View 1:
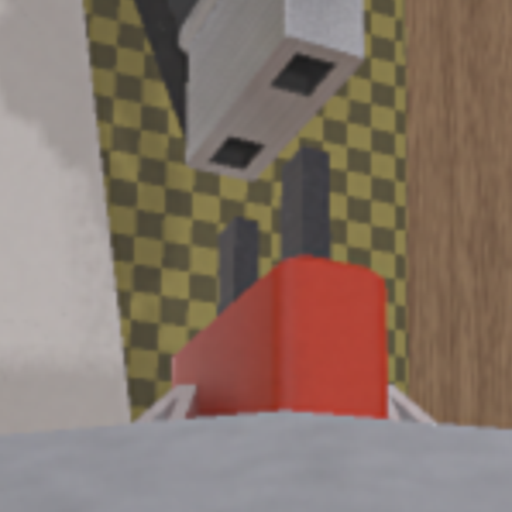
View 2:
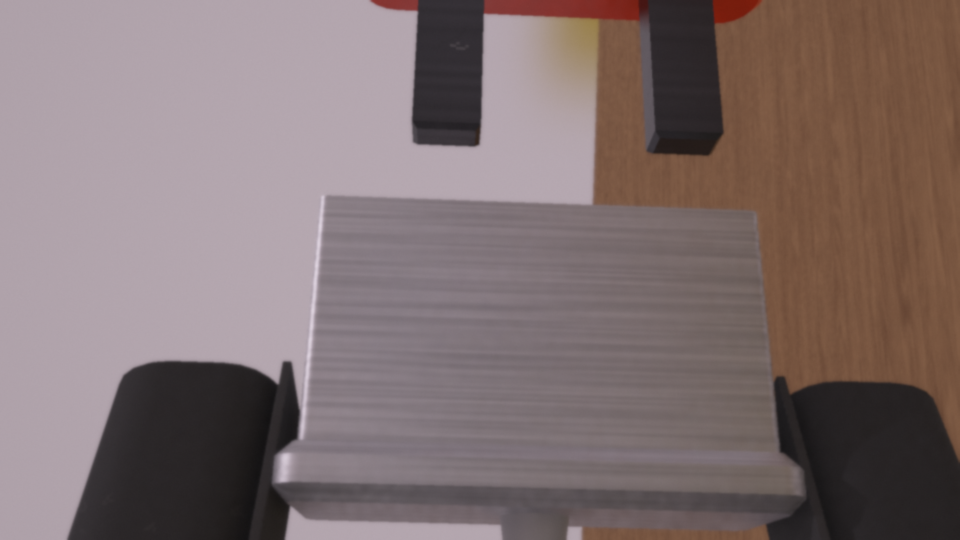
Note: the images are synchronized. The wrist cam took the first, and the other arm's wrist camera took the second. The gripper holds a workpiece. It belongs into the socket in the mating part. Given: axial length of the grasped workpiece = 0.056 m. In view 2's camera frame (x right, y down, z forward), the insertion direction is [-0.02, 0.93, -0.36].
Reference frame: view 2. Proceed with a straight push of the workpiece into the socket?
Not yet. Shift the workpiece 3 mm to the left and 2 mm toward the viewer. Then guide it straight in.
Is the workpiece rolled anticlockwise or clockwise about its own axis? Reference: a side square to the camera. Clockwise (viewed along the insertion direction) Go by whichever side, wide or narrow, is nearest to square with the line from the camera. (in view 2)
anticlockwise
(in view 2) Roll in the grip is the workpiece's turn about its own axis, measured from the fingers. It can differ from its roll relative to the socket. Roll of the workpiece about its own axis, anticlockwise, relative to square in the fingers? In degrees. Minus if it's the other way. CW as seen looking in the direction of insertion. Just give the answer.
-25.4
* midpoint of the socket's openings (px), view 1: (267, 117)
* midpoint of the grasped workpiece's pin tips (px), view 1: (269, 193)
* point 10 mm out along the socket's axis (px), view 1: (267, 182)
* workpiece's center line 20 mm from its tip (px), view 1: (269, 327)
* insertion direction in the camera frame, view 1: [0.00, -0.96, 0.27]
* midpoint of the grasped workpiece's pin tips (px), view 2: (565, 142)
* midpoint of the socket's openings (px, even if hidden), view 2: (534, 231)
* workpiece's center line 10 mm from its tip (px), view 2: (564, 50)
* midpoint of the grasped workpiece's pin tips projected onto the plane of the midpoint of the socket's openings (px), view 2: (567, 240)
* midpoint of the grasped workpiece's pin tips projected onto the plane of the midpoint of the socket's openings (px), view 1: (270, 130)
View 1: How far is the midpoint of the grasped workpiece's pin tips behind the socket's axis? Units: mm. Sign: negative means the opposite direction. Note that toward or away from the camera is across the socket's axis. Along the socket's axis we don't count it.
4
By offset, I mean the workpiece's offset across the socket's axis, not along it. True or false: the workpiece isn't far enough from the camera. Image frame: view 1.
False
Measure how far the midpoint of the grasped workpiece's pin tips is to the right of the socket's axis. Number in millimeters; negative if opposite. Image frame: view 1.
0
